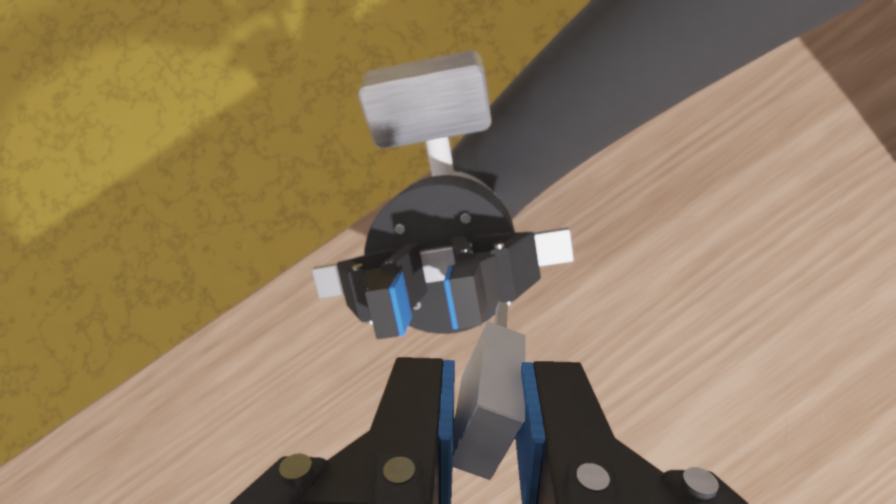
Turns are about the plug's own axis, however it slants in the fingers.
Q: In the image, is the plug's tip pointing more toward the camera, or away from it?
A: away
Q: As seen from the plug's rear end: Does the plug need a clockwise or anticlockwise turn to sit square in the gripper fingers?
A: anticlockwise
